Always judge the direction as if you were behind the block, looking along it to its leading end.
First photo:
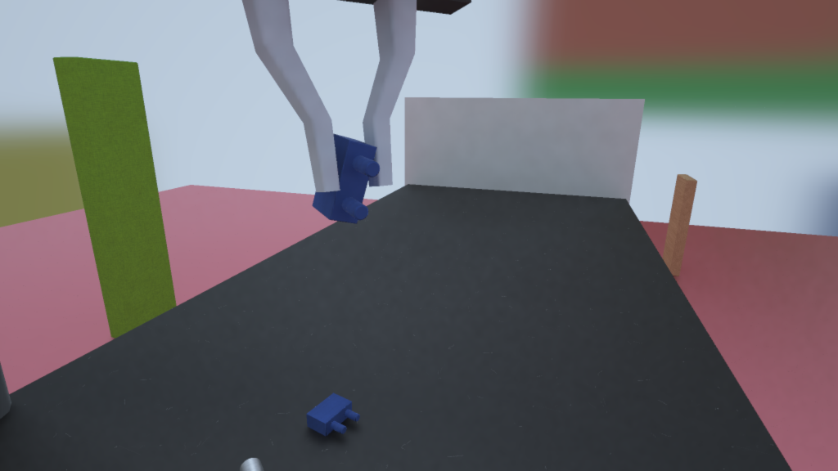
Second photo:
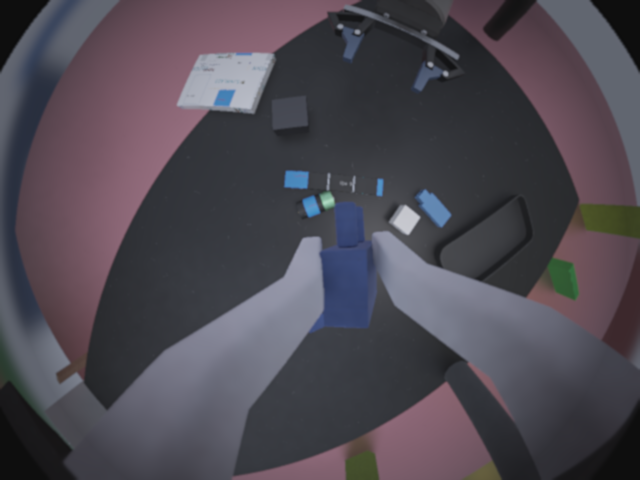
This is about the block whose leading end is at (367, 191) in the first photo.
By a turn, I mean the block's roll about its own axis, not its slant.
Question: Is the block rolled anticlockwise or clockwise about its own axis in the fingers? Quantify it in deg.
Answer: anticlockwise, 15.7°
